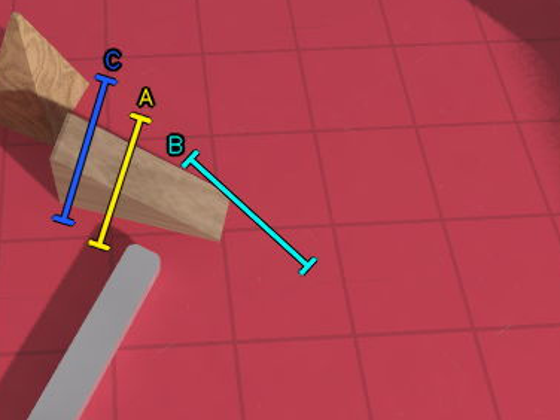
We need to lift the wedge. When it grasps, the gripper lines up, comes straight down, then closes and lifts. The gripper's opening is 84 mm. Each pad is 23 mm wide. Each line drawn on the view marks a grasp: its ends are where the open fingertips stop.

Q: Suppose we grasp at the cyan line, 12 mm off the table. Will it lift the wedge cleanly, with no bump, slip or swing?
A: No.
